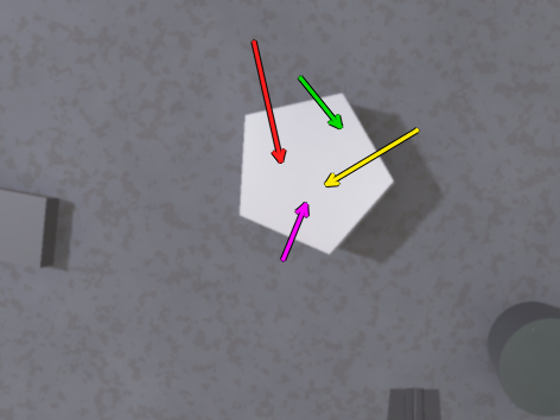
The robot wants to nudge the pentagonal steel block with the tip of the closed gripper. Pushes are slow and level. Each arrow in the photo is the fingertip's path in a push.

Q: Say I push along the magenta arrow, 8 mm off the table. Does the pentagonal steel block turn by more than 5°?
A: No.
